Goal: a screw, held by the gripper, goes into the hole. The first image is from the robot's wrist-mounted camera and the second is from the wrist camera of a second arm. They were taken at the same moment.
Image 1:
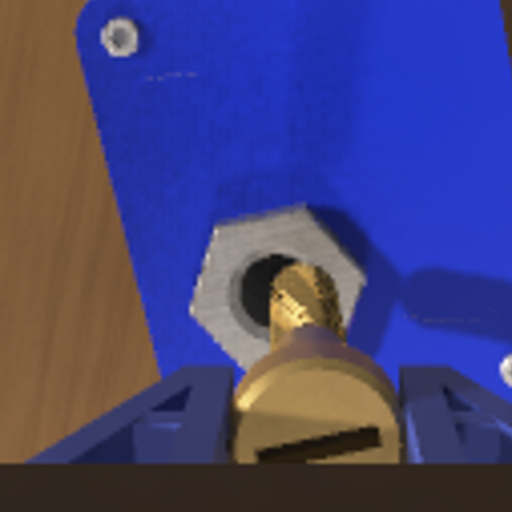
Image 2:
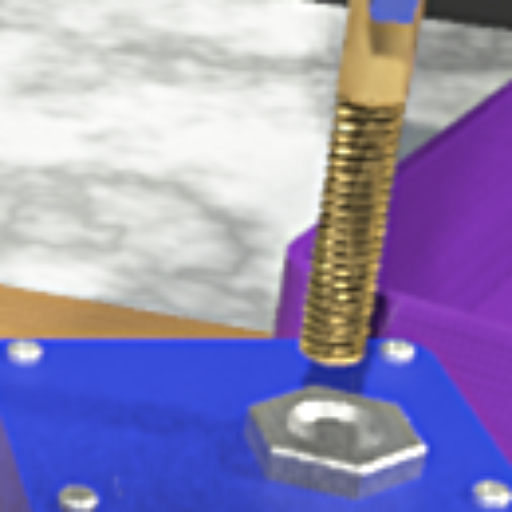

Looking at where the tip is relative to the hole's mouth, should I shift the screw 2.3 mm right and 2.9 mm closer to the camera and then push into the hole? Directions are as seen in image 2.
Yes. It's already straight, so go ahead.
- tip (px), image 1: x=303, y=295
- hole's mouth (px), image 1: x=277, y=295
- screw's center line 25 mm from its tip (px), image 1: x=309, y=353
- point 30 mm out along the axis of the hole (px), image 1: x=270, y=368
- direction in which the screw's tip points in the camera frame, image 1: [-0.03, -0.29, 0.96]
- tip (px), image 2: x=330, y=352
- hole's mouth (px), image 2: x=337, y=425
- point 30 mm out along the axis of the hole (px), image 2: x=386, y=164
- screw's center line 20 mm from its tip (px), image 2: x=359, y=174
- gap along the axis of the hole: 7.4 mm
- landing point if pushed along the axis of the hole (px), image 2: x=319, y=411
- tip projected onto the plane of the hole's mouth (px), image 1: x=303, y=279
